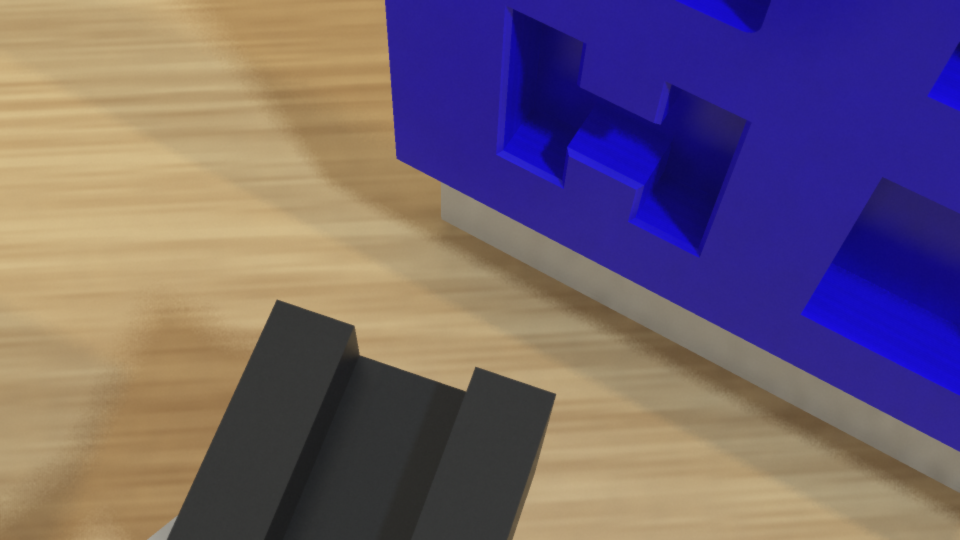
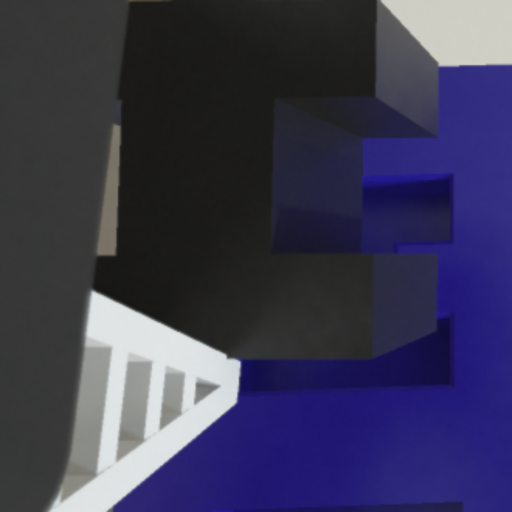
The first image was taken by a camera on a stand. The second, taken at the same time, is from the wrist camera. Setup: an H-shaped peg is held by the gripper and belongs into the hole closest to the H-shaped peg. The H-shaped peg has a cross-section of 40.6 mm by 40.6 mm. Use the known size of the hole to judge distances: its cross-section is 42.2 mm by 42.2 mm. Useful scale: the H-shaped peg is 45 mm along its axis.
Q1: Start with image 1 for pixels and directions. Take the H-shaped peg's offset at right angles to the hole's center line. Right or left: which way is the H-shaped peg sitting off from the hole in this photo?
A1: left
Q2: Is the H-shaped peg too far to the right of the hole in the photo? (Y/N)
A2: N
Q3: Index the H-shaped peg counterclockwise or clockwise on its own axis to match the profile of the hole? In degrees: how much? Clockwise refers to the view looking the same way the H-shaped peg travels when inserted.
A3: 2° counterclockwise
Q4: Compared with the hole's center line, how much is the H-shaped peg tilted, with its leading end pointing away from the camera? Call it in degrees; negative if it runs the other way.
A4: 0
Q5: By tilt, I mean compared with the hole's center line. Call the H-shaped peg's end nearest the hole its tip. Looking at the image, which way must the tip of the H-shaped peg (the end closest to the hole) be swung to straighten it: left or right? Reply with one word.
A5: right
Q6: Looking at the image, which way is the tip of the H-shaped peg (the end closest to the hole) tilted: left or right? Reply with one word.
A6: left
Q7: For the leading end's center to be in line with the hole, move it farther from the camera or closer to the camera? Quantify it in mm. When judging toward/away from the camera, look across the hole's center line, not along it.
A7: 4.4 mm farther
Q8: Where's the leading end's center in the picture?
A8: (417, 393)
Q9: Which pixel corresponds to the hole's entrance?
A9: (609, 140)
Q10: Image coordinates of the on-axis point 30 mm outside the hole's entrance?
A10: (524, 269)
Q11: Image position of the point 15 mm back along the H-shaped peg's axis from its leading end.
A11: (381, 485)
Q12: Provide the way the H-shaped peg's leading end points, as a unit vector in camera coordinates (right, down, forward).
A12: [0.33, -0.86, 0.40]
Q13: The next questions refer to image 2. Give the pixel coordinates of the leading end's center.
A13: (305, 196)
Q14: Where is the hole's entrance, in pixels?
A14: (344, 281)
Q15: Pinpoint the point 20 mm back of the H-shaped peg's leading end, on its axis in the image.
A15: (264, 188)
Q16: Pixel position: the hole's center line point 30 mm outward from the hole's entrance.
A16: (313, 251)
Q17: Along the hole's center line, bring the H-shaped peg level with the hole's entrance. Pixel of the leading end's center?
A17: (369, 269)
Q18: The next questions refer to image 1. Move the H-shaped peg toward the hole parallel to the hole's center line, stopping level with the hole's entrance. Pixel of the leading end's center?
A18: (600, 118)
